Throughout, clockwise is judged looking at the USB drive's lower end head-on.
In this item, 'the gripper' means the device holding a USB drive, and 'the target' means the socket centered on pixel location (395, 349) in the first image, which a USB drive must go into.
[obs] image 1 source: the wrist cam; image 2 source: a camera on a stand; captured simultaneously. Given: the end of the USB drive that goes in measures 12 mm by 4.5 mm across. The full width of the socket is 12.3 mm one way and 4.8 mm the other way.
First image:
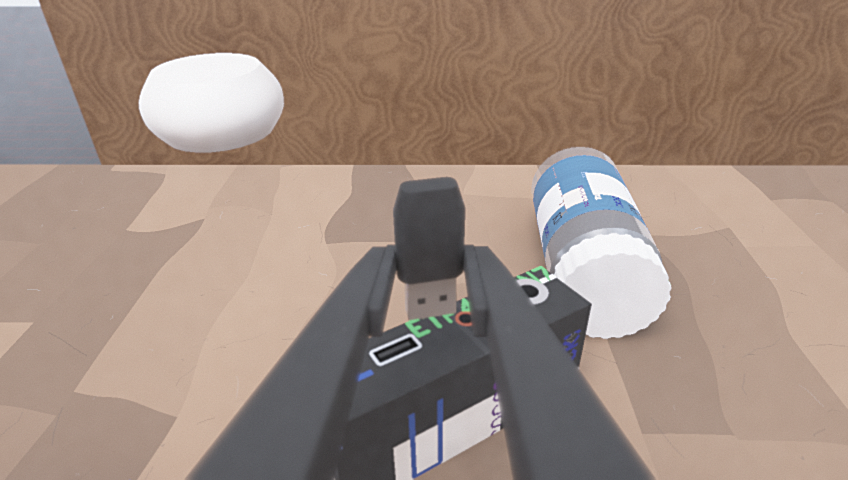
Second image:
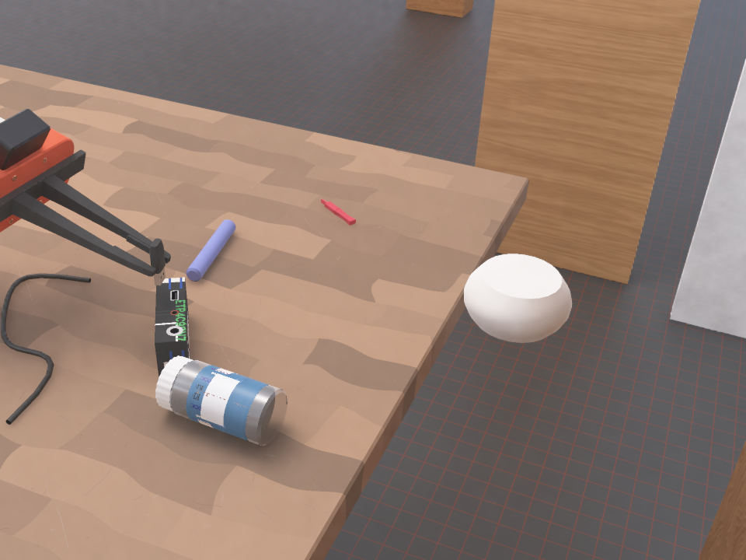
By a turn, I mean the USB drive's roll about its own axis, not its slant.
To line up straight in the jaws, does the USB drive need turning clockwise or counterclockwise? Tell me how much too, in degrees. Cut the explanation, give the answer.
13° counterclockwise
